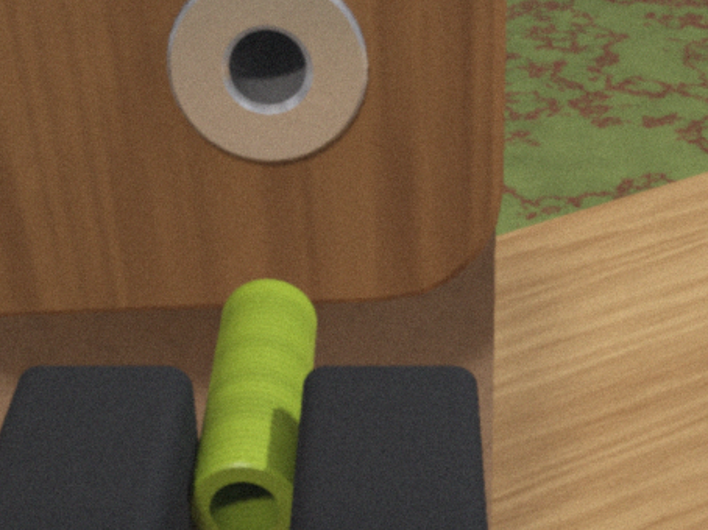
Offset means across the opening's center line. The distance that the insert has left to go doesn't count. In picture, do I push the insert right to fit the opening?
No
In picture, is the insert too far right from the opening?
Yes
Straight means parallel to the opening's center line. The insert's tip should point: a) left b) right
a
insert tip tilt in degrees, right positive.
2
